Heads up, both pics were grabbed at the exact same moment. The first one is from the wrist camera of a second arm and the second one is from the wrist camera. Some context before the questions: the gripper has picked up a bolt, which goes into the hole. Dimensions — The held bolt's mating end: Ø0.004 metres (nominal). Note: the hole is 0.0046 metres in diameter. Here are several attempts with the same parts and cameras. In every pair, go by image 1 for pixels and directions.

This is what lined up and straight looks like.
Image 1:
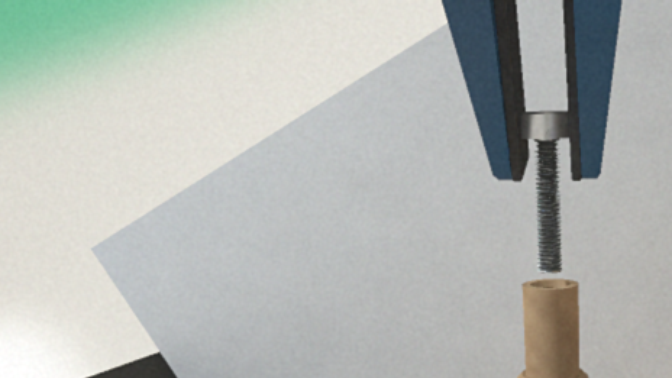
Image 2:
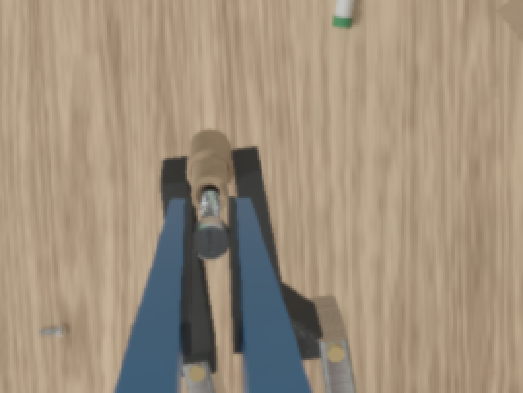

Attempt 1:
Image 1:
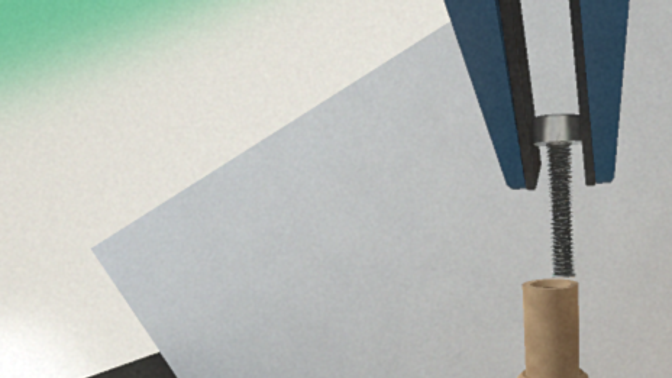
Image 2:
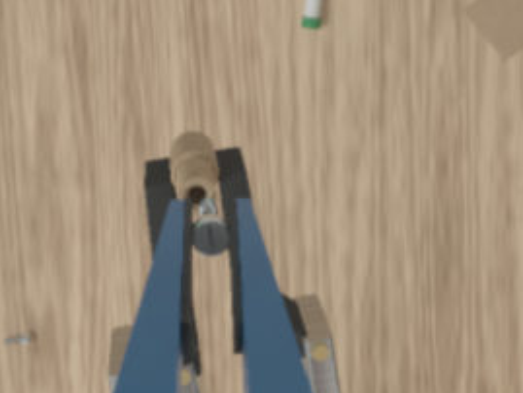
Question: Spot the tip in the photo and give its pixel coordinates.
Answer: [563, 277]

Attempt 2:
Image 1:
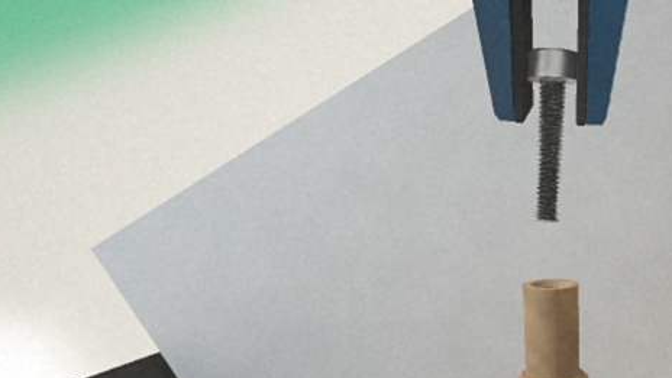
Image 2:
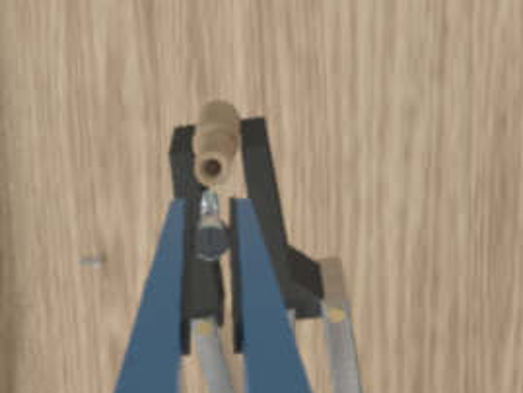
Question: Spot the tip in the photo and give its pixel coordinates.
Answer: [546, 221]
